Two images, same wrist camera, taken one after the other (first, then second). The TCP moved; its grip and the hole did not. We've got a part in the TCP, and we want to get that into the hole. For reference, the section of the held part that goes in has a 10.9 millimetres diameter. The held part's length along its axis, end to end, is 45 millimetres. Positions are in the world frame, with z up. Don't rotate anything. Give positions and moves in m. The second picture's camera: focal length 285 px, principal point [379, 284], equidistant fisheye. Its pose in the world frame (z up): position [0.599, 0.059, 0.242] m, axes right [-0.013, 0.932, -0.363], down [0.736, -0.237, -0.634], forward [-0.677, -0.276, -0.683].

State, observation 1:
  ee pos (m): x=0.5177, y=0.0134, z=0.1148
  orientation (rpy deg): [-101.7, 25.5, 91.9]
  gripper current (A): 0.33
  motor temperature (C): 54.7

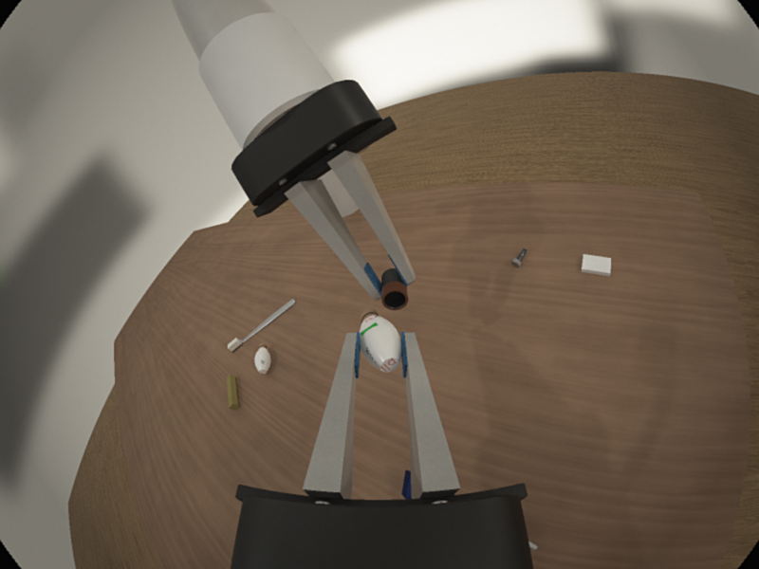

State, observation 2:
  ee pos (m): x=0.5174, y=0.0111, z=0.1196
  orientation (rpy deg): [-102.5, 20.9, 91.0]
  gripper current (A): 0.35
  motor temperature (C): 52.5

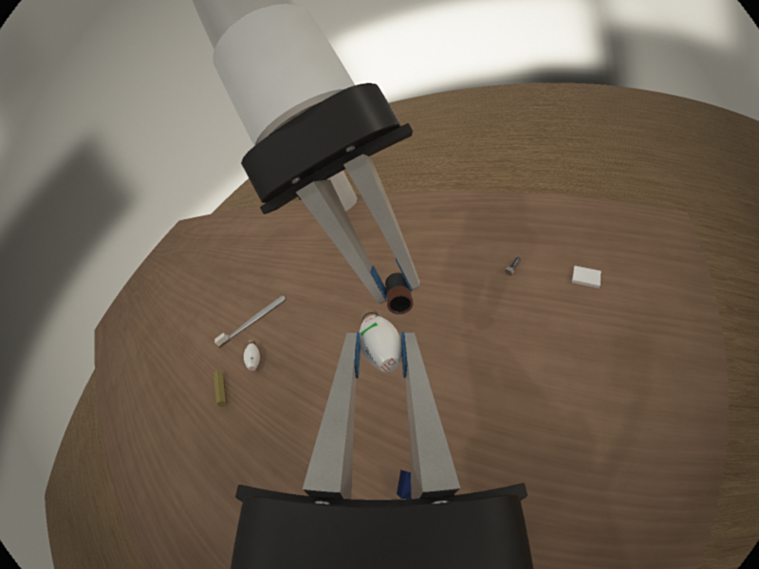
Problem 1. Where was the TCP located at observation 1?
x=0.5177, y=0.0134, z=0.1148

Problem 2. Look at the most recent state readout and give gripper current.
0.35 A
